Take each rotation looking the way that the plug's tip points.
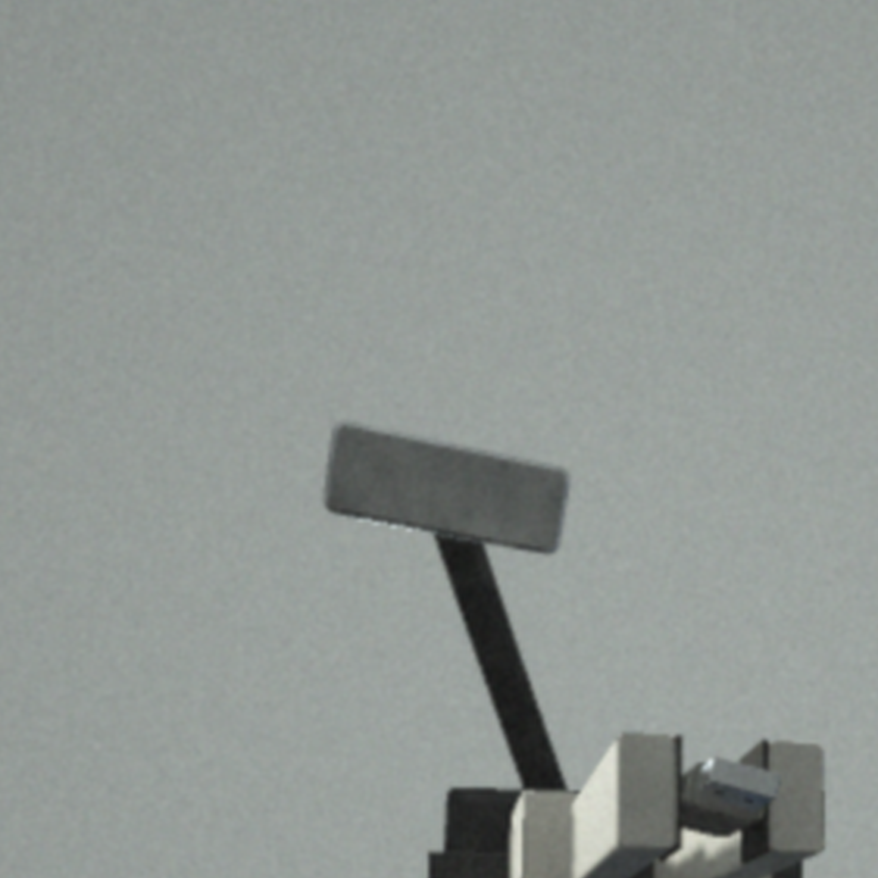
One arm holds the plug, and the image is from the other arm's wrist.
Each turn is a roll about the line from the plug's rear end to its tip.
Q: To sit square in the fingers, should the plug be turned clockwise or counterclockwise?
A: Clockwise
